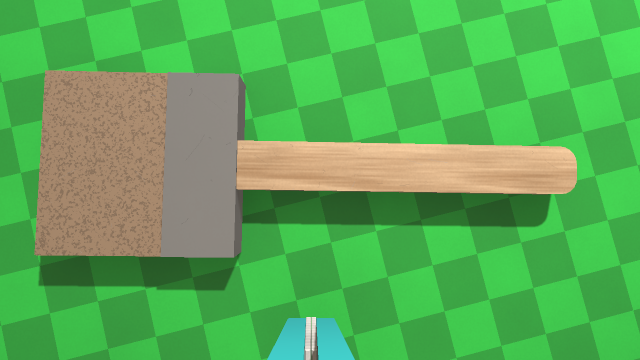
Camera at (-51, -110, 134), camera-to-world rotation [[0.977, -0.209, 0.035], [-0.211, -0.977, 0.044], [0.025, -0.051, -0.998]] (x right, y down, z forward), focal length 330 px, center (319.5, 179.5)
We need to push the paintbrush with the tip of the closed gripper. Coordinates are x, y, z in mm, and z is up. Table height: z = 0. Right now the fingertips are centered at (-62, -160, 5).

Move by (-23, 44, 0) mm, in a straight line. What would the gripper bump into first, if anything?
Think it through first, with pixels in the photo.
Path of the gripper's tip: (311, 331) to (229, 230)
Height above the table: 5 mm to 5 mm
After 31 mm, a finger hits the paintbrush at (233, 257).
Answer: The paintbrush
